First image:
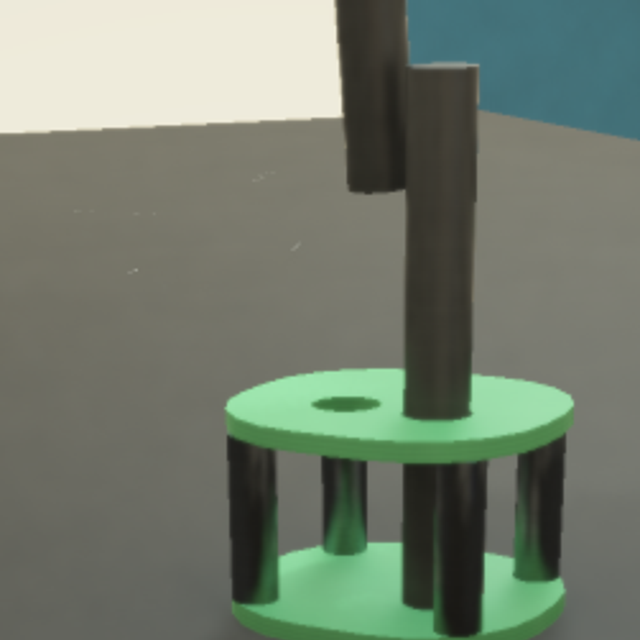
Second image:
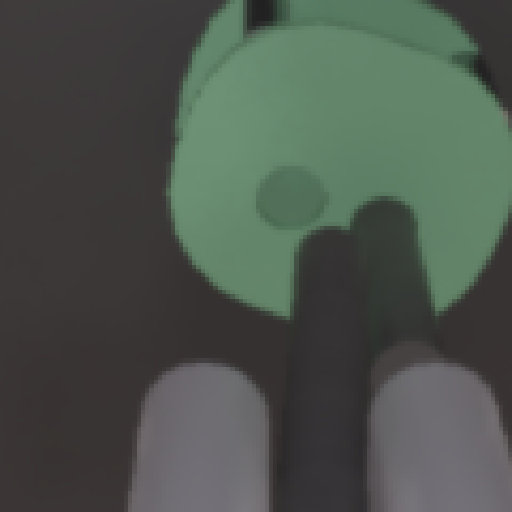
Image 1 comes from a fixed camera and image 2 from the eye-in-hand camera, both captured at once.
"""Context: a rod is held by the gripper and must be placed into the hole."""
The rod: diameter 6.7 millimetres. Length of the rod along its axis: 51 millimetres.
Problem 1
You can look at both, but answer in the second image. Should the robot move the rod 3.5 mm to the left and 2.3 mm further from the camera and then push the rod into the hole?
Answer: No. Swing the rod's tail end 4° to the right and 4° nearer to the camera, pivoting on its tip. Then make that move, and guide it straight in.
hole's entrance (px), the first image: (346, 404)
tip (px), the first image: (382, 186)
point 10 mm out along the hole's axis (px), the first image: (346, 301)
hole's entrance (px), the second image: (290, 198)
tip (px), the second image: (331, 259)
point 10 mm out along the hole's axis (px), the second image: (293, 238)
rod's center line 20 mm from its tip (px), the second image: (327, 383)
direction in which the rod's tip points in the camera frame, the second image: [0.06, -0.60, 0.80]
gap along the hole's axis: 20.4 mm
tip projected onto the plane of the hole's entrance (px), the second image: (322, 174)
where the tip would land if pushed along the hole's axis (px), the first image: (381, 399)
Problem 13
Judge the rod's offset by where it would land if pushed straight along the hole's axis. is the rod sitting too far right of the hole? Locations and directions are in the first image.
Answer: yes
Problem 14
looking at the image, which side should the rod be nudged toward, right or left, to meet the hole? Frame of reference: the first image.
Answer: left
